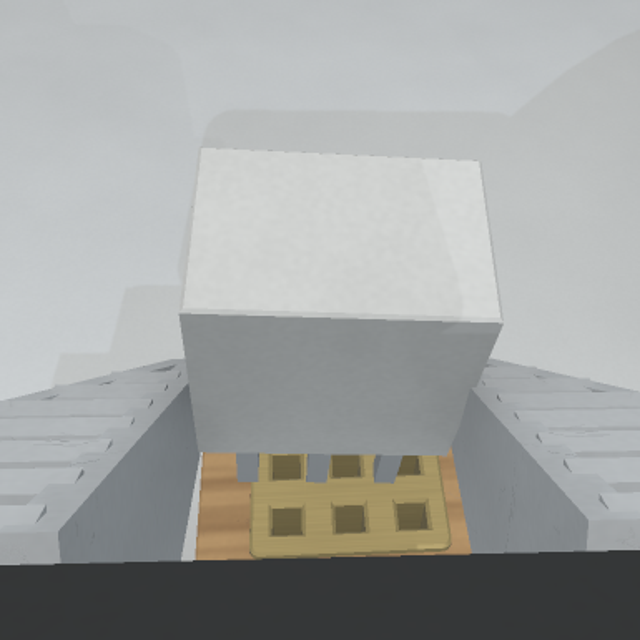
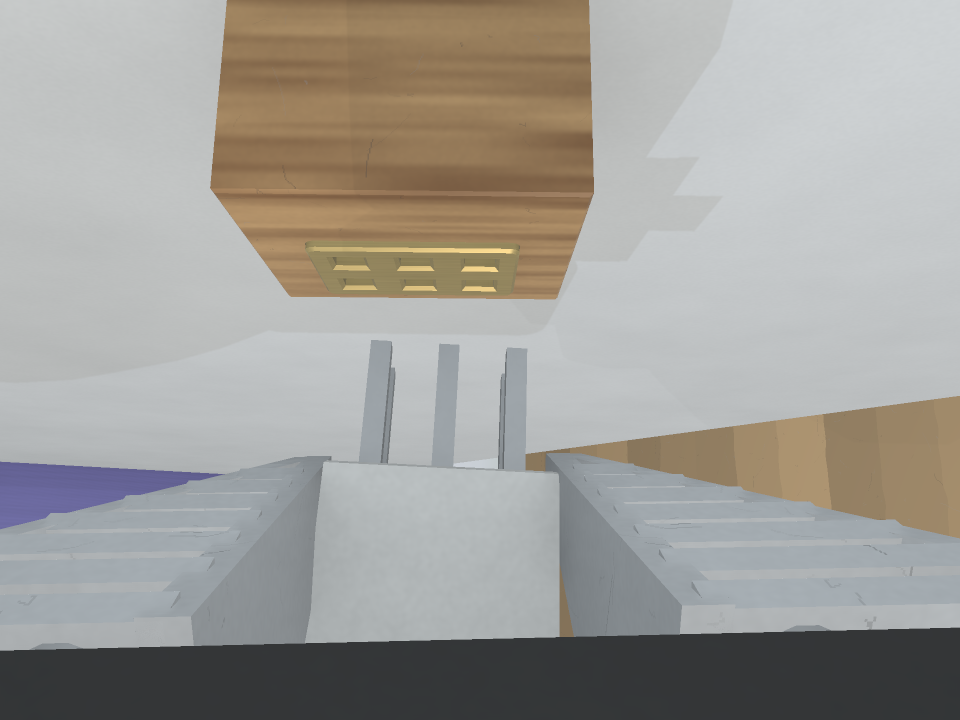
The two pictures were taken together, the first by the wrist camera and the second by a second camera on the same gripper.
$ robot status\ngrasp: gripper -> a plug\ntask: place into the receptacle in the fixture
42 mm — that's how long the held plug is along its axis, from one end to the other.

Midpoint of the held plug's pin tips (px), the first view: (316, 441)
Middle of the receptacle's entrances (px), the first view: (348, 489)
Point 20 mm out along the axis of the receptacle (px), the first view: (354, 394)
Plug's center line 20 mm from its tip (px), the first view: (326, 360)
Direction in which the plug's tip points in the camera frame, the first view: [-0.10, 0.59, 0.80]
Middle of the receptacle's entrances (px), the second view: (416, 275)
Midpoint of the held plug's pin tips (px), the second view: (448, 361)
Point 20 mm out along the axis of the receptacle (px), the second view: (412, 431)
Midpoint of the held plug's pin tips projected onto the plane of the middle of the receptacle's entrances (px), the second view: (450, 275)
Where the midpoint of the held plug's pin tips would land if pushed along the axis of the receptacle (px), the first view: (315, 491)

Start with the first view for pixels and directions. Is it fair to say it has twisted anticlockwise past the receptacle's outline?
No

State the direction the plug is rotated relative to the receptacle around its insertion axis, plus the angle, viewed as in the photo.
clockwise, 2°

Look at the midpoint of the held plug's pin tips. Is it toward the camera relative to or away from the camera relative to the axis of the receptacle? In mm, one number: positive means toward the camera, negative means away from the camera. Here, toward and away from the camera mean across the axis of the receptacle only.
0.6

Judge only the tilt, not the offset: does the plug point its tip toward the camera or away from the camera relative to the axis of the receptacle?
Away

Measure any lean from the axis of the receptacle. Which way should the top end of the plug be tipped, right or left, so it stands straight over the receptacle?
It should be tipped left.

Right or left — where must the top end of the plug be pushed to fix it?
It must be pushed to the left.
